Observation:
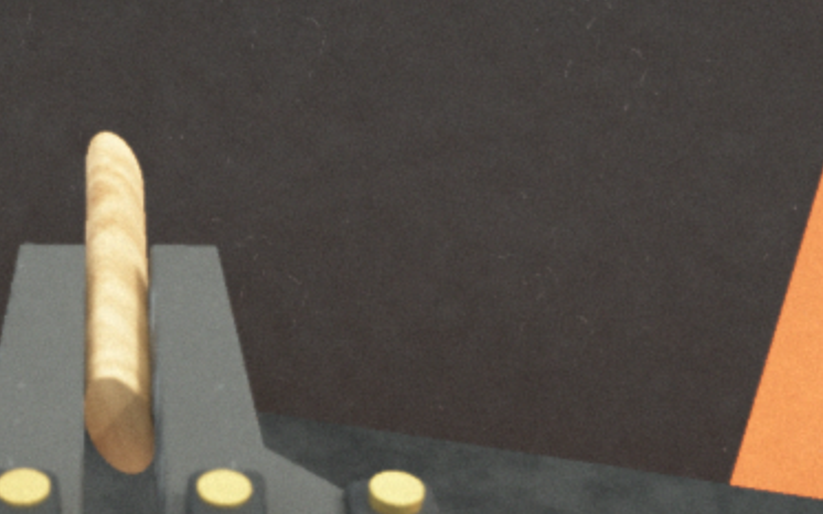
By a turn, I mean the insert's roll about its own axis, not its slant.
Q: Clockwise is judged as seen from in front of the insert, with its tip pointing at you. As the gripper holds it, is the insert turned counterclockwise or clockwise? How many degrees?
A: clockwise, 17°
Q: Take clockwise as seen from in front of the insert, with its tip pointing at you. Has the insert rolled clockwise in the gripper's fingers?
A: yes
